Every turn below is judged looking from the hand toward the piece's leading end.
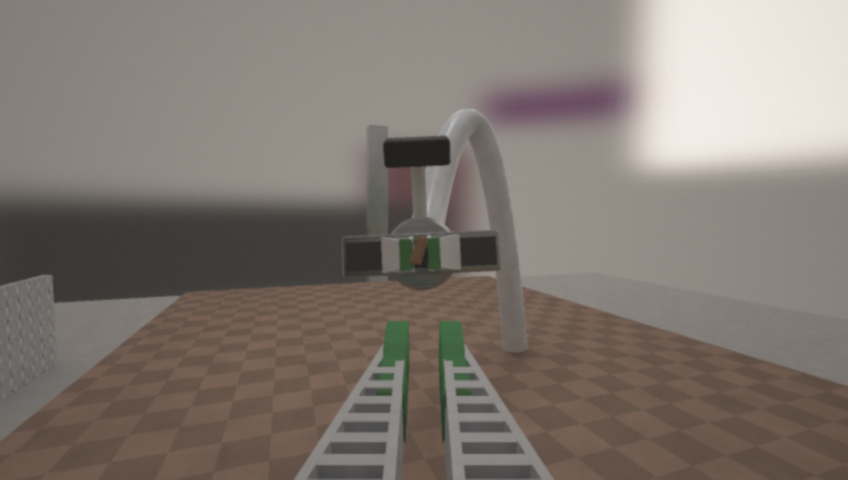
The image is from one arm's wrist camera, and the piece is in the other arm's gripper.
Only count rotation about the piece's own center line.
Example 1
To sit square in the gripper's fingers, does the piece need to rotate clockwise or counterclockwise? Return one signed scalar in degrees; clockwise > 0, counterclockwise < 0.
18.6
